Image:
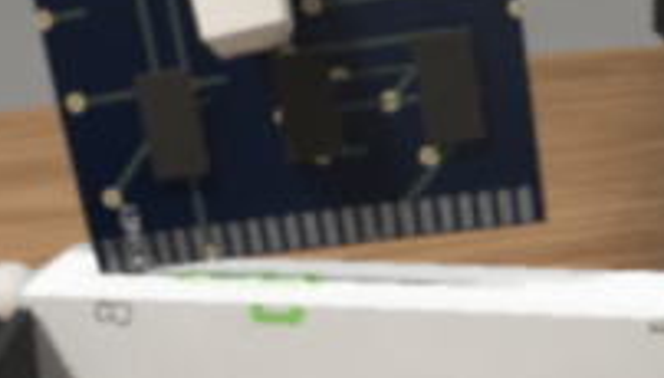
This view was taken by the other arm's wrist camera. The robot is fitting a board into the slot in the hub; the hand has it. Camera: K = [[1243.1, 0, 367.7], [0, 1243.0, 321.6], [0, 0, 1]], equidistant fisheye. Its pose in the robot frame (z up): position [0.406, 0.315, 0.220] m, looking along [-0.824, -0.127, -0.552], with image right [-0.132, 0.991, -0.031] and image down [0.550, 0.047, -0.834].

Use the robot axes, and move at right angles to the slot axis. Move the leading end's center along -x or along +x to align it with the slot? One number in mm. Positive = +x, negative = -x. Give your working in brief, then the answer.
Move right ≈ -2.4 mm, along [-0.18, 0.98, -0.05]
Move to the far side ≈ 2.1 mm, along [-0.94, -0.19, -0.27]
x: -2.4 × -0.18 + 2.1 × -0.94 = -1.5 mm
Final answer: -1.5

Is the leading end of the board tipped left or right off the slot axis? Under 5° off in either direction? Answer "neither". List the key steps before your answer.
Leading end at (316, 247)
20 mm back along its center line: (281, 60)
If it were straight, that would be at (315, 55)
The difference has a component of 33.9 px left
At about 10.02 px/mm, that's 33.9 / 10.02 = 3.4 mm
Its tail end leans asin(3.4 / 20) = 10° that way, so its leading end points right
Final answer: Right

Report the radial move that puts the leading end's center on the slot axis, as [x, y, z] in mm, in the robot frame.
[-1.6, -2.7, -0.5]

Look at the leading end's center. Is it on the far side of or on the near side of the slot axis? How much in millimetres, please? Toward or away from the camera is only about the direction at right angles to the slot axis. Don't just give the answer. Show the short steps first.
Leading end at (316, 247), slot at (294, 277)
Gap along the axis ≈ 3.9 mm
Pushed straight in, it lands at (316, 282)
Its miss has a component of 5.5 px to the near side
Scale that way ≈ 2.57 px/mm
Offset = 5.5 / 2.57 = 2.1 mm
Final answer: Near side, 2.1 mm

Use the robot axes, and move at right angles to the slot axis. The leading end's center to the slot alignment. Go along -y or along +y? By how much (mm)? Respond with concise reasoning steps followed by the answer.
Move right ≈ -2.4 mm, along [-0.18, 0.98, -0.05]
Move to the far side ≈ 2.1 mm, along [-0.94, -0.19, -0.27]
y: -2.4 × 0.98 + 2.1 × -0.19 = -2.8 mm
Final answer: -y, 2.8 mm

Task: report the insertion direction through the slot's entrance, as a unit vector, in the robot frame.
[0.28, 0.00, -0.96]

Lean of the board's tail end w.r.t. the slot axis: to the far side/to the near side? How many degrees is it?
Near side, 5°

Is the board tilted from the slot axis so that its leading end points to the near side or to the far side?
Far side

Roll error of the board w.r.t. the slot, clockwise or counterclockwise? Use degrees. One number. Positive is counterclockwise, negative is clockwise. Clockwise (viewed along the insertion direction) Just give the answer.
0

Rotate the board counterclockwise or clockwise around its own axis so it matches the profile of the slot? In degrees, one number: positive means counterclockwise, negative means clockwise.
0

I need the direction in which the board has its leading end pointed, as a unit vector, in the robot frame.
[0.15, 0.15, -0.98]
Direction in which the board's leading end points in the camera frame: [0.16, 0.91, 0.39]
